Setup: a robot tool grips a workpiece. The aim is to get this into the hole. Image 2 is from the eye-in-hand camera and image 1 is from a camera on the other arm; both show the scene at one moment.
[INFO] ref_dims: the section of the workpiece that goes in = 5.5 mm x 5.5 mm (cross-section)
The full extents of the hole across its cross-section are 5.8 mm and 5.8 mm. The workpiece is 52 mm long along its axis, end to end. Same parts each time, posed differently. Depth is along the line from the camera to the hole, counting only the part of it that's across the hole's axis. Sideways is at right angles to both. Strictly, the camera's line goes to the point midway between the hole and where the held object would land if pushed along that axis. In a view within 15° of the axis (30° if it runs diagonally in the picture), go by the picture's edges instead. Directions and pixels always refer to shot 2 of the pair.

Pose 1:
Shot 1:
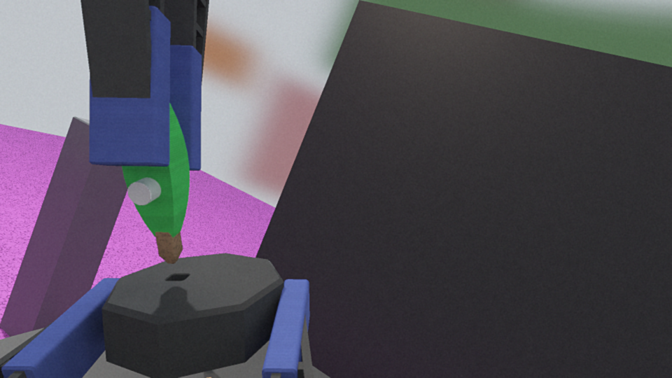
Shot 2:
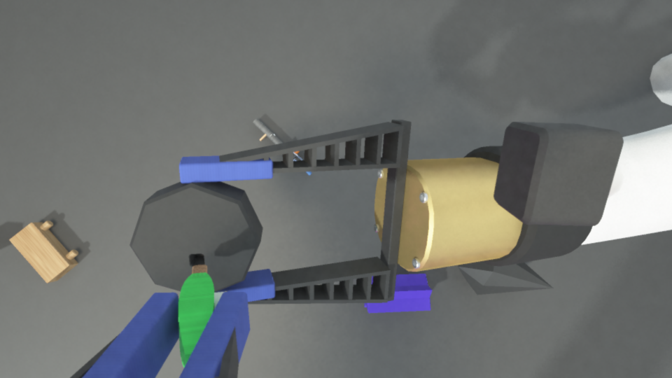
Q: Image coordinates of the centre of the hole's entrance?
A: [197, 260]
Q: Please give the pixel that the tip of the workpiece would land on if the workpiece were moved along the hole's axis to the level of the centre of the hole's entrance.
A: [203, 260]

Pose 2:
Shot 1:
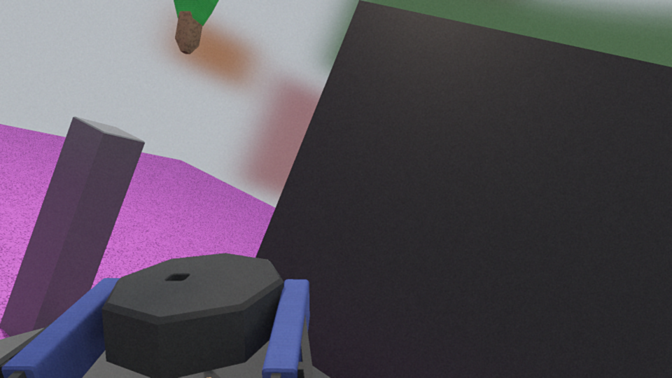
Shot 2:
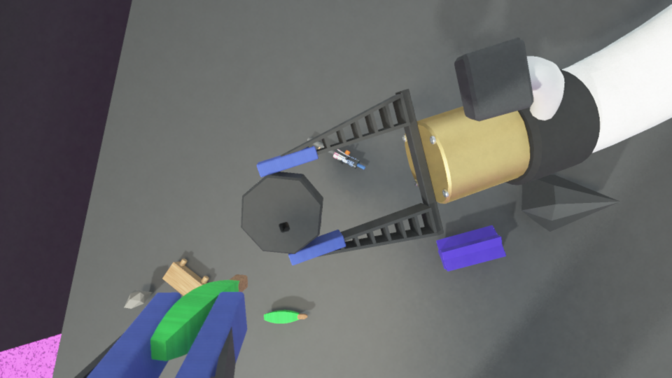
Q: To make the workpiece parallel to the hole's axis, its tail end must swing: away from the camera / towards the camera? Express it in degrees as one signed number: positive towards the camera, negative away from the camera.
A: -1
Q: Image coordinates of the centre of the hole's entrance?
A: [284, 227]
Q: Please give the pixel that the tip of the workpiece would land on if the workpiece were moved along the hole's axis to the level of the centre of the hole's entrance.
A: [274, 224]

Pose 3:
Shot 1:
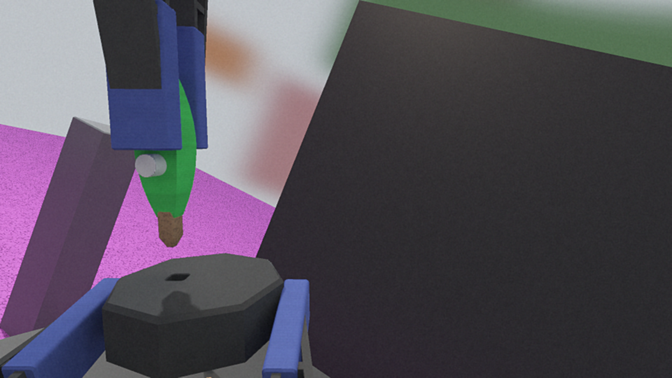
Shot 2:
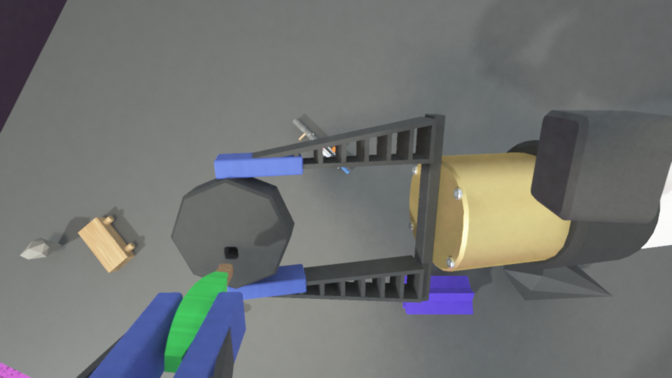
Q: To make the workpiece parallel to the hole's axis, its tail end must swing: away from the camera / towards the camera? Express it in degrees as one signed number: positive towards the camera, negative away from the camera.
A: 0
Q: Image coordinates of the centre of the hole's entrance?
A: [231, 253]
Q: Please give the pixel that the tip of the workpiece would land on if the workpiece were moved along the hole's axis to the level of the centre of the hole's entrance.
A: [235, 254]

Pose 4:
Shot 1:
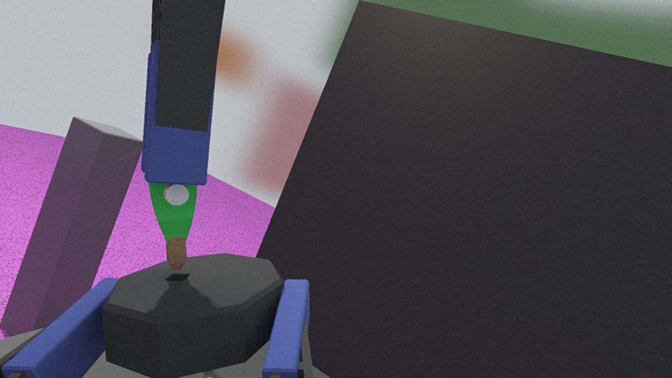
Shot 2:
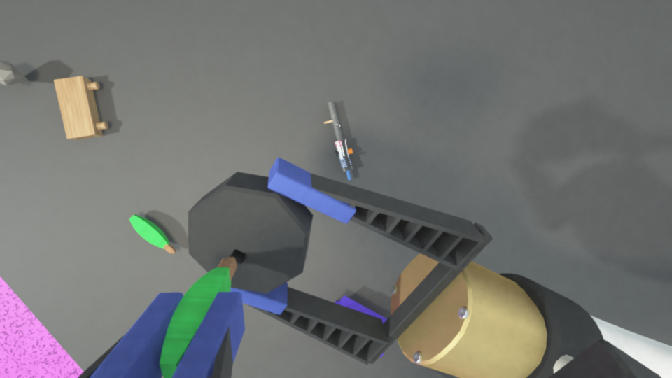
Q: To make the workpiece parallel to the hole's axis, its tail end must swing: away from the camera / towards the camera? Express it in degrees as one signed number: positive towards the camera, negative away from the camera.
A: 0
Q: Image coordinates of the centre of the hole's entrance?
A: [238, 257]
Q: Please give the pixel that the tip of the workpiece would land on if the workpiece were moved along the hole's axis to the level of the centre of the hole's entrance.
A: [233, 256]

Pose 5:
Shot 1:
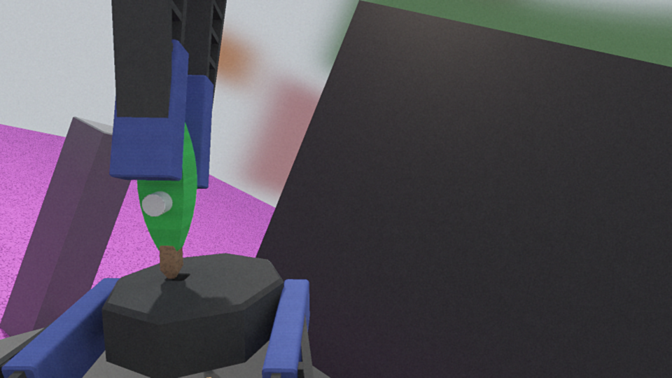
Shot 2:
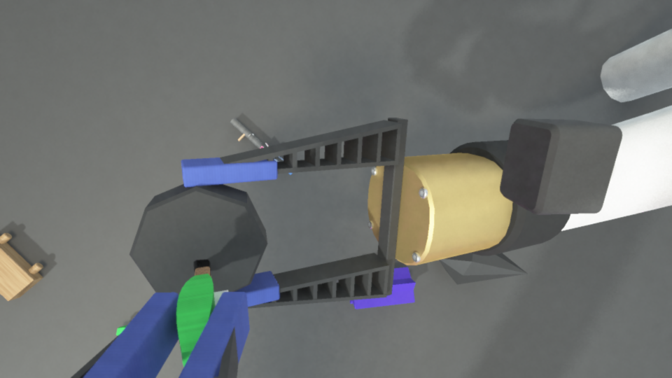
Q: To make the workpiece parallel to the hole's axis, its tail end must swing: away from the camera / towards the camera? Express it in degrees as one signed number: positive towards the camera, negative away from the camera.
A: -3
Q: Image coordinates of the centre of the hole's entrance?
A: [202, 266]
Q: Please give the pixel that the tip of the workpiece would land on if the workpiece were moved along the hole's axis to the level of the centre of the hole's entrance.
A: [203, 269]

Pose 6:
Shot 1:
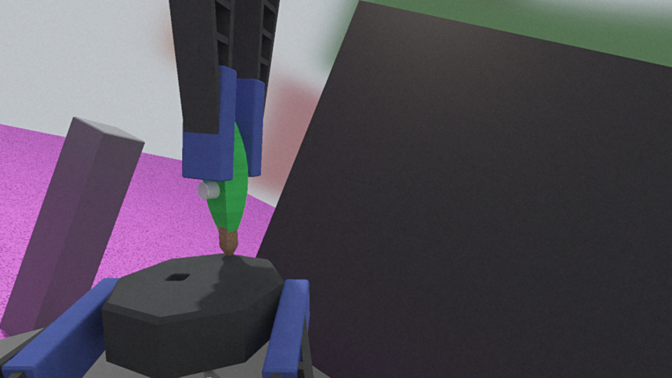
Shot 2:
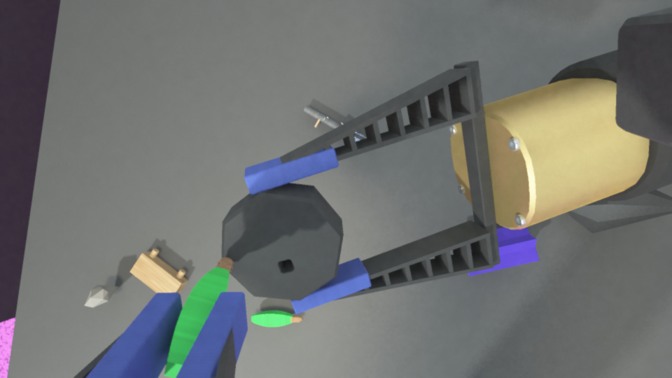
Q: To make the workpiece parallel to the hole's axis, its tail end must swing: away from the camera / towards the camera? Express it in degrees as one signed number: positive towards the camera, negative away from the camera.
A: 2
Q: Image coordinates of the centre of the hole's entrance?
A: [286, 266]
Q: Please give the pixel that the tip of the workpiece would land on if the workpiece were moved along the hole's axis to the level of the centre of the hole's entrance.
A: [228, 259]
